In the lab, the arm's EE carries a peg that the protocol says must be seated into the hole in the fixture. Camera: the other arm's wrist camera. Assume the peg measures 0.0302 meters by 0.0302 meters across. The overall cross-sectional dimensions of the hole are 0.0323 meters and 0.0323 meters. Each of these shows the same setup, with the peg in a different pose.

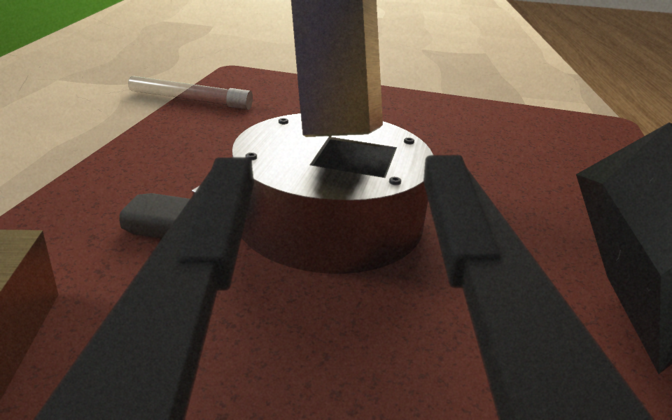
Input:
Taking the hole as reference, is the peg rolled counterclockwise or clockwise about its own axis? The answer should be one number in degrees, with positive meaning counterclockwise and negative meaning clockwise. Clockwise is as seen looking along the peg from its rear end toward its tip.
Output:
-1
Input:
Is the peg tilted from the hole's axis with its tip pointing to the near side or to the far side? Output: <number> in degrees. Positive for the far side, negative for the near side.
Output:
-17

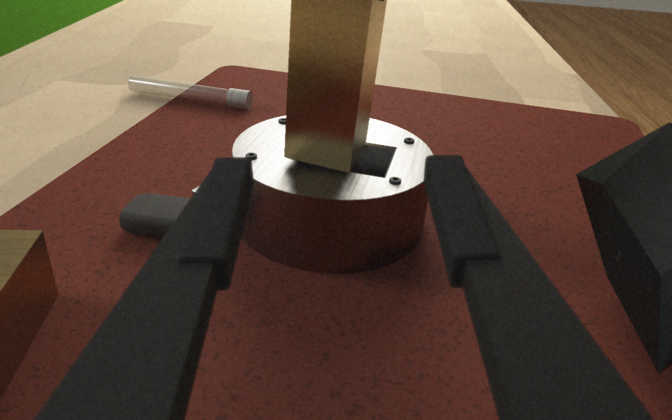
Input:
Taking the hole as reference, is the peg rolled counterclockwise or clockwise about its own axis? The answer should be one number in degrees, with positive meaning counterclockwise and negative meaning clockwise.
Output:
-2
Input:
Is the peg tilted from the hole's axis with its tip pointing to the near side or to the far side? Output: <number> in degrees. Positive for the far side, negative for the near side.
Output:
6

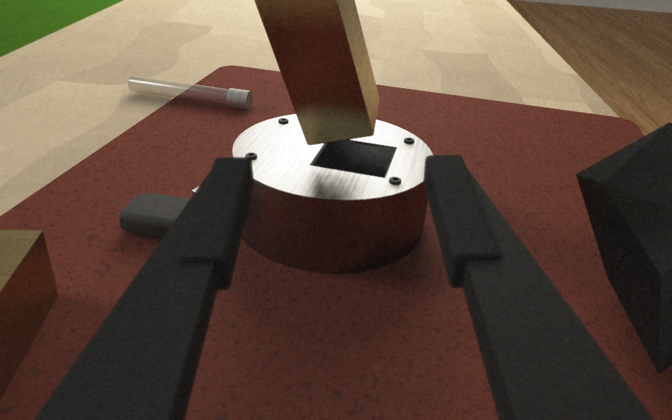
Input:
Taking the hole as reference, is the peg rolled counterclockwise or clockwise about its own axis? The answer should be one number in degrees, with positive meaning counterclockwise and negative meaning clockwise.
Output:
5
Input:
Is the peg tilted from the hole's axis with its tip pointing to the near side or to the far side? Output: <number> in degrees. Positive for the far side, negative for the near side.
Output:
10
